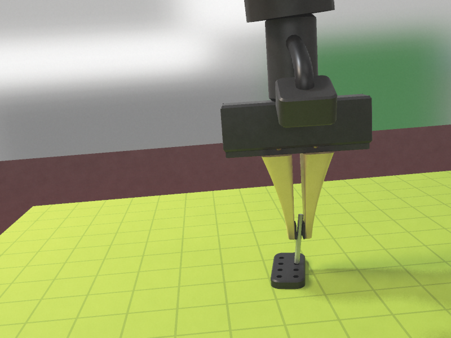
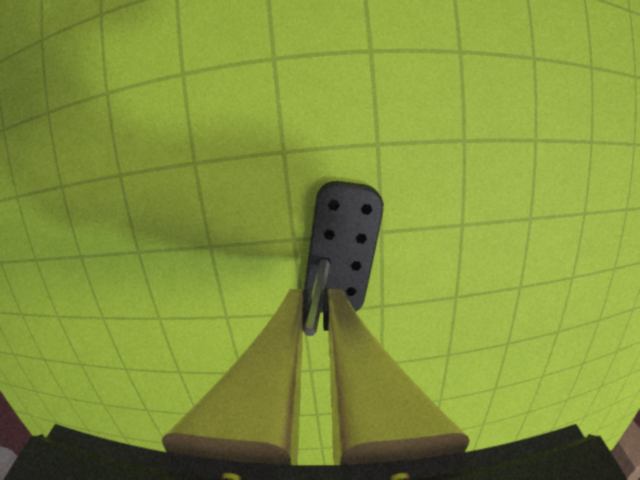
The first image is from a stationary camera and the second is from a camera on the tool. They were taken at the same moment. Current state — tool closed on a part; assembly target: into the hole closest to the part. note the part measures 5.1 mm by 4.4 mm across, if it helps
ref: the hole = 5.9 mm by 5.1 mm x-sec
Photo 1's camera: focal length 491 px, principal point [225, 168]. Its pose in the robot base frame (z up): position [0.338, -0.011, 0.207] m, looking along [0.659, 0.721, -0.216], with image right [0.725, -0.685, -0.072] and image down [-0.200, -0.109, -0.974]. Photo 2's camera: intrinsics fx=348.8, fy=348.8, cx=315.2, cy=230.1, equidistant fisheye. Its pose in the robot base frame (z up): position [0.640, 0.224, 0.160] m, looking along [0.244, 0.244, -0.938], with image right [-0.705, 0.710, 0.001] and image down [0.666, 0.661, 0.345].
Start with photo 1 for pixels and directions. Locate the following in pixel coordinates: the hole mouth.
[296, 263]
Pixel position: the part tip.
[296, 263]
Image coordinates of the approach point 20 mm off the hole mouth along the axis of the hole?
[295, 244]
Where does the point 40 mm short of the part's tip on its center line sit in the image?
[300, 223]
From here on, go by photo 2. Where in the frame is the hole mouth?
[325, 262]
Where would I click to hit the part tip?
[324, 263]
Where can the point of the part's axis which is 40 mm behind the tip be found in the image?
[313, 316]
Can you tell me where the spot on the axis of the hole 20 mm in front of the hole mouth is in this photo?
[326, 282]
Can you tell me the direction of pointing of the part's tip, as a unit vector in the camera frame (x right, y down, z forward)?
[0.13, -0.43, 0.89]
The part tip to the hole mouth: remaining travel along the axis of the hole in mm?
0.5 mm
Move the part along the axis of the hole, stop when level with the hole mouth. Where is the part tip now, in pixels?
[324, 262]
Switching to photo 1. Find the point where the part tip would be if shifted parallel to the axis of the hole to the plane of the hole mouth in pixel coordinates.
[296, 263]
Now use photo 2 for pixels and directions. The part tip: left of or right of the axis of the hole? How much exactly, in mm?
left, 0.2 mm
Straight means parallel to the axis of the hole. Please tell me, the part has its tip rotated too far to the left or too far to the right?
Too far to the right.
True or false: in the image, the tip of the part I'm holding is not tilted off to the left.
True
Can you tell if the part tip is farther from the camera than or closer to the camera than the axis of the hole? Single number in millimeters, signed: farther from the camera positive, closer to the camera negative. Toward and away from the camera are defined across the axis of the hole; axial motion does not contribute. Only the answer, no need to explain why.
0.0
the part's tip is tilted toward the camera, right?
yes
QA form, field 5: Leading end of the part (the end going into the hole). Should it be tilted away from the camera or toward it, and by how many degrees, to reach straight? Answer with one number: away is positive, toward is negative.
5°
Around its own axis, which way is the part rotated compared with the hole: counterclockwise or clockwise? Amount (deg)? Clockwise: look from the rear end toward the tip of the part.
counterclockwise, 7°
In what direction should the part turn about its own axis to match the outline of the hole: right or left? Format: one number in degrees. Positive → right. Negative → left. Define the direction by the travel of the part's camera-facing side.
7
